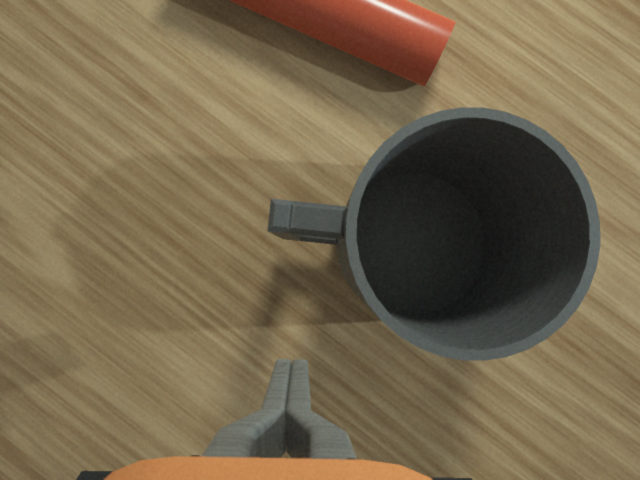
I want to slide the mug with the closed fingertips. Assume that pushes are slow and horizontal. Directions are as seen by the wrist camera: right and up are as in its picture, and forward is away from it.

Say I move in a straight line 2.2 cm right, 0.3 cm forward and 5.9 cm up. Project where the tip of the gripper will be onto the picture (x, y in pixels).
[353, 212]

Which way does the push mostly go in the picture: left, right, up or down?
up

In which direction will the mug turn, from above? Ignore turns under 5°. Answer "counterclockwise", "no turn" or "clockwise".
clockwise

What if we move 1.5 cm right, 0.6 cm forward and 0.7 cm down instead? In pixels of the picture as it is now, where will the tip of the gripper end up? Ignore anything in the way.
[333, 394]

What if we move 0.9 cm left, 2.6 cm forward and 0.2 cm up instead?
[272, 354]

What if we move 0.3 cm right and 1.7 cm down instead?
[300, 429]

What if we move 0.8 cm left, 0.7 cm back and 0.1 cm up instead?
[267, 385]
